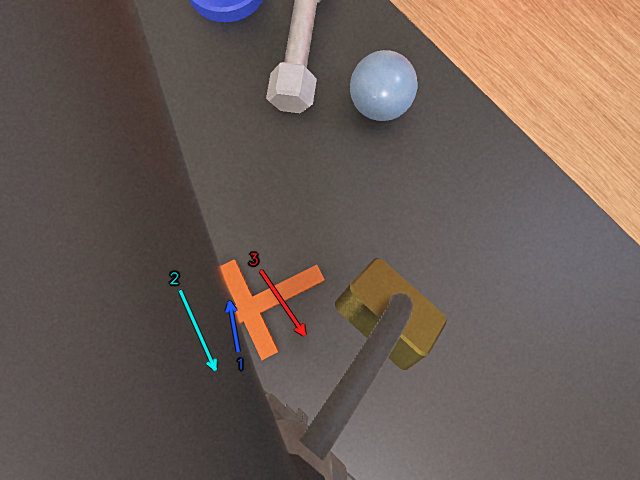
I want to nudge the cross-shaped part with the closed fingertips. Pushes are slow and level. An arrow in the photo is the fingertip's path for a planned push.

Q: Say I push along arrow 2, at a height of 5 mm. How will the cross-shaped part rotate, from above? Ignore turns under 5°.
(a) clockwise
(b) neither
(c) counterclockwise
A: c
